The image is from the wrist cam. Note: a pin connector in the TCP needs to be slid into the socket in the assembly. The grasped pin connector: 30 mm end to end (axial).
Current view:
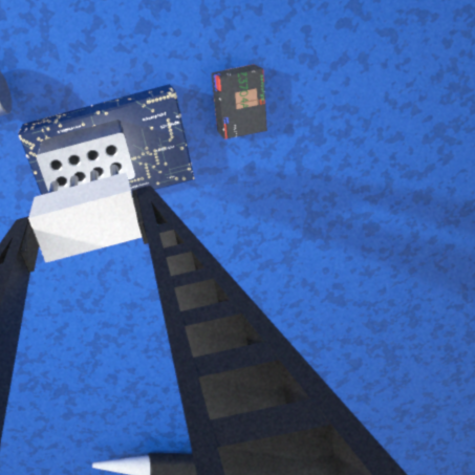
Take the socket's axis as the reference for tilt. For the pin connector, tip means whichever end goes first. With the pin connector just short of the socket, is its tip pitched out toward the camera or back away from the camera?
Back away from the camera
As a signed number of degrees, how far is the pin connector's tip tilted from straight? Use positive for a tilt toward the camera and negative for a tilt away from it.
-2°
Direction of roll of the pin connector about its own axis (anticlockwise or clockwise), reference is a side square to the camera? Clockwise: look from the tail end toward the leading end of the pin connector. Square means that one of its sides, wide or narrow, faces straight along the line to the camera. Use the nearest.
anticlockwise
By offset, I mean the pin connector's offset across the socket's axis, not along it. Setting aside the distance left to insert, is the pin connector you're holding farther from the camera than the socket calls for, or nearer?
Farther
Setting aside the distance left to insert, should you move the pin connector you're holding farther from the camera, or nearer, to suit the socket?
Nearer
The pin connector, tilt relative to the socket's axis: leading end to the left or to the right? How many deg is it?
1° left
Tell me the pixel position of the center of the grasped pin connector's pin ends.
(86, 185)
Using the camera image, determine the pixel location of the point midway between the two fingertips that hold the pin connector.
(85, 212)
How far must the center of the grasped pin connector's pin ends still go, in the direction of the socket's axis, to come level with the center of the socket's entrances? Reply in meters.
0.0121 m
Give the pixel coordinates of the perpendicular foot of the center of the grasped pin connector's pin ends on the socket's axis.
(85, 180)
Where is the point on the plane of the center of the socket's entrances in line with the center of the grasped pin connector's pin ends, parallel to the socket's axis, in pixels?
(87, 171)
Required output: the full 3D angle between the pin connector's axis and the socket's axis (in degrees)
3
